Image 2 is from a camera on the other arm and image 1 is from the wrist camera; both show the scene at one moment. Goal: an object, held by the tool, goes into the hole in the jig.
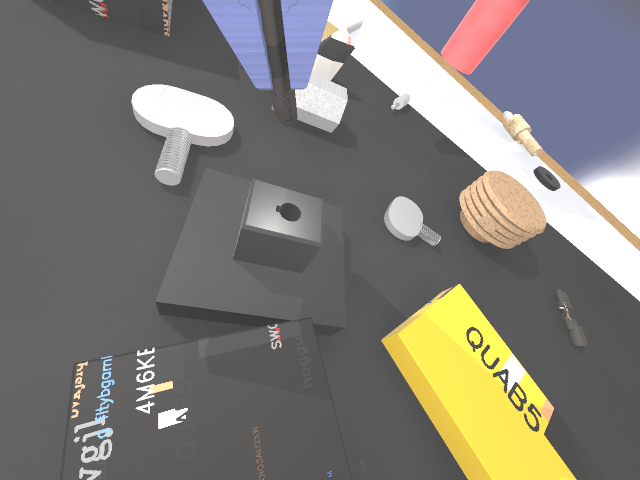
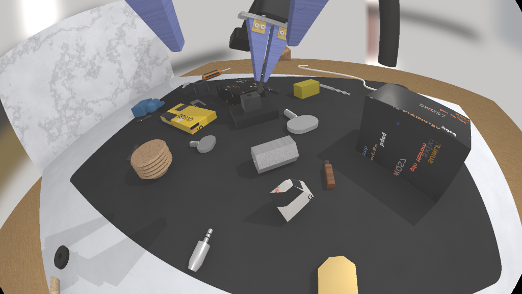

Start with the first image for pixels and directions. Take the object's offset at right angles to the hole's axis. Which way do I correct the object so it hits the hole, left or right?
right

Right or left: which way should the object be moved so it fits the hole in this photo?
right

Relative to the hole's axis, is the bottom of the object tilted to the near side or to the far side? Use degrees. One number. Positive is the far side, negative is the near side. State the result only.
14

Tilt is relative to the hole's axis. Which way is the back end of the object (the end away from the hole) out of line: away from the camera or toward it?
Toward it

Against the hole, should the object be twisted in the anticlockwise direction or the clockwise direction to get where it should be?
anticlockwise

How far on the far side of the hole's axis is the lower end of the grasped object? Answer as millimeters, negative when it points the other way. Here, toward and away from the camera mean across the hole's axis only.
28

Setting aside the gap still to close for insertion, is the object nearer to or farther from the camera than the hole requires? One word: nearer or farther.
farther
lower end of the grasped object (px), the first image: (288, 122)
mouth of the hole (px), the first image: (290, 212)
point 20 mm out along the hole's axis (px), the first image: (311, 168)
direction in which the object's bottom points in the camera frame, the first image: [0.00, 0.39, 0.92]
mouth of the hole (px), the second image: (249, 95)
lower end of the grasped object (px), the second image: (258, 93)
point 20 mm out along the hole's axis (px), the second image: (246, 82)
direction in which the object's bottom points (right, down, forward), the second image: [-0.17, 0.92, 0.34]
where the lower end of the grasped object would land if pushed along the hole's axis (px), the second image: (259, 100)
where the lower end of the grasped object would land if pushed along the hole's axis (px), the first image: (280, 147)

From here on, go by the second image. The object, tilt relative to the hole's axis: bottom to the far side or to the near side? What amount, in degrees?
near side, 15°

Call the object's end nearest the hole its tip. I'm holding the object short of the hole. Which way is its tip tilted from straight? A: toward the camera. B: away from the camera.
A
